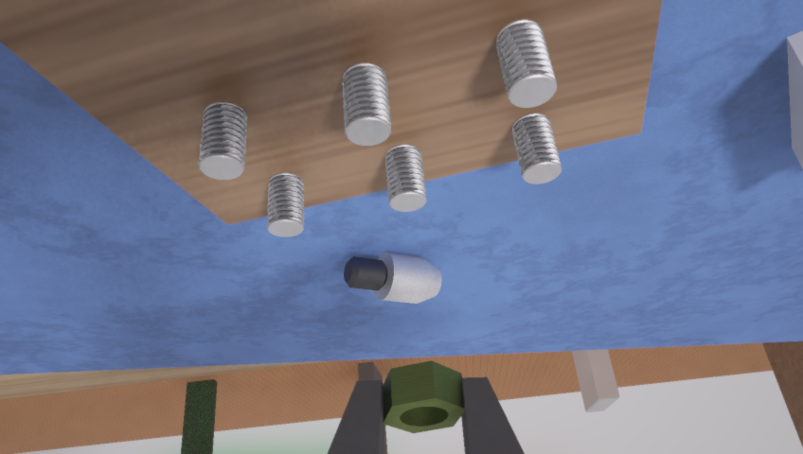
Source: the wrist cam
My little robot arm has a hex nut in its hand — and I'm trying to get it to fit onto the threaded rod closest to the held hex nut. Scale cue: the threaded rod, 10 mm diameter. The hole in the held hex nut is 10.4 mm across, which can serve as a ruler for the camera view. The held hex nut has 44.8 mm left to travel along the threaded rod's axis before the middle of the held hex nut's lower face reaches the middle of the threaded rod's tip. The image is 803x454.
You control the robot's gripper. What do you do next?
Swing the hex nut's rear end 13° away from the camera, pivoting on its leading end. Move the hex nut 1.2 mm right and 1.1 mm toward the camera. Then push it straight on.
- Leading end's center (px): [420, 379]
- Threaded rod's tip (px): [408, 203]
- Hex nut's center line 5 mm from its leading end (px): [422, 401]
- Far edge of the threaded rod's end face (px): [408, 212]
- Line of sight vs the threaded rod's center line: 60°
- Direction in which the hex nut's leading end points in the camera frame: [-0.06, -0.75, 0.66]
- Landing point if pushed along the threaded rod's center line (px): [403, 205]
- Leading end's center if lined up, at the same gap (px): [426, 378]
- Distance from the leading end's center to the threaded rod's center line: 1.7 mm
